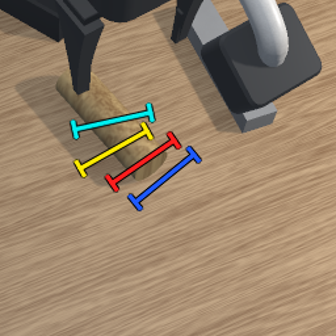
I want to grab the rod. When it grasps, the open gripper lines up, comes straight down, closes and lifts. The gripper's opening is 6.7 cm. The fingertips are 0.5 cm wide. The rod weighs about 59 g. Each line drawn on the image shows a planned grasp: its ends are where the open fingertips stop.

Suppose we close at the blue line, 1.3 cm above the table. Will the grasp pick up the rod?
No.
